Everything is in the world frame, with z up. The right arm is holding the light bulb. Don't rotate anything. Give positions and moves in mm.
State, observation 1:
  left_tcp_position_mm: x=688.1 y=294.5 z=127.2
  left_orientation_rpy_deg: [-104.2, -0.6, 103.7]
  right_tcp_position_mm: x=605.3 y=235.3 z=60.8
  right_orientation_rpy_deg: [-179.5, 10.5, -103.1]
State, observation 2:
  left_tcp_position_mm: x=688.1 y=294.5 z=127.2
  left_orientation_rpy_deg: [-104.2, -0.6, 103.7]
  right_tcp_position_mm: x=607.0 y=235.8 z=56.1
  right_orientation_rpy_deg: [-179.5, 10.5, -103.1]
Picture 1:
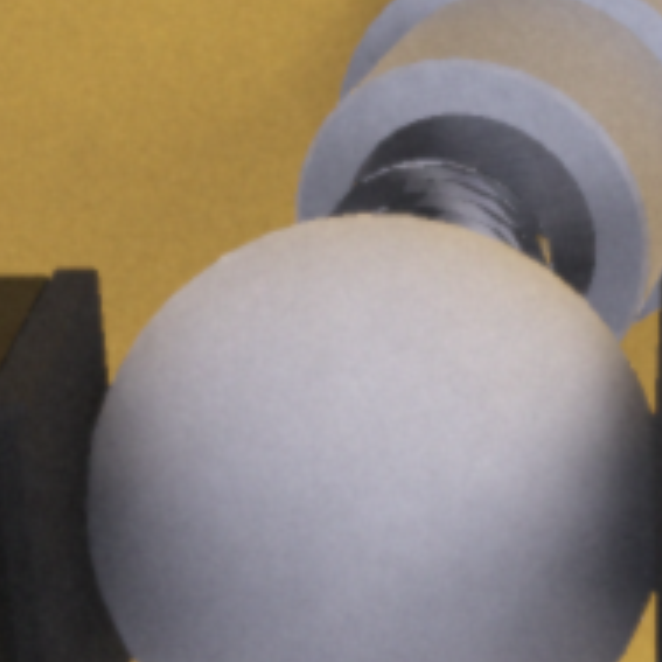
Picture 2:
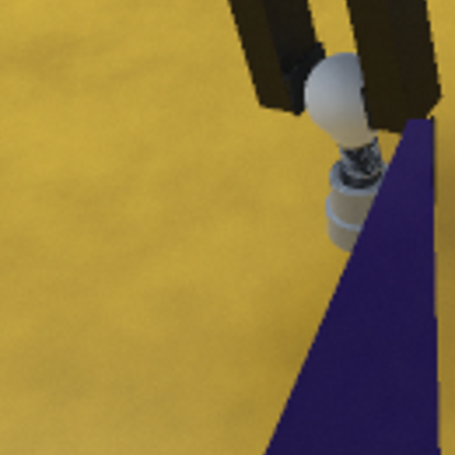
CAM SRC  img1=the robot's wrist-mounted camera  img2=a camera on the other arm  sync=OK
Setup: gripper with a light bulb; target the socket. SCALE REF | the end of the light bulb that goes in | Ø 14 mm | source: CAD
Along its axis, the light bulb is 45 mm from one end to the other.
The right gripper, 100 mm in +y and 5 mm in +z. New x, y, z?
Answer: x=607.0 y=335.8 z=61.1
